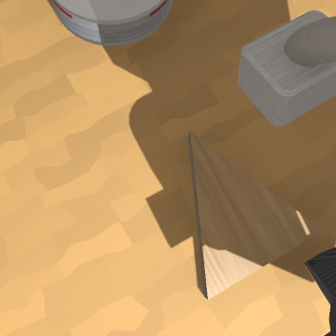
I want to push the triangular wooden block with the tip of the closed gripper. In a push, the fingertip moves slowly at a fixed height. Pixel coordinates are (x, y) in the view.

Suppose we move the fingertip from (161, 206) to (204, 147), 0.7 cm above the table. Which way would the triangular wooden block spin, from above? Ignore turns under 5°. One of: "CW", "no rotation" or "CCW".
CW
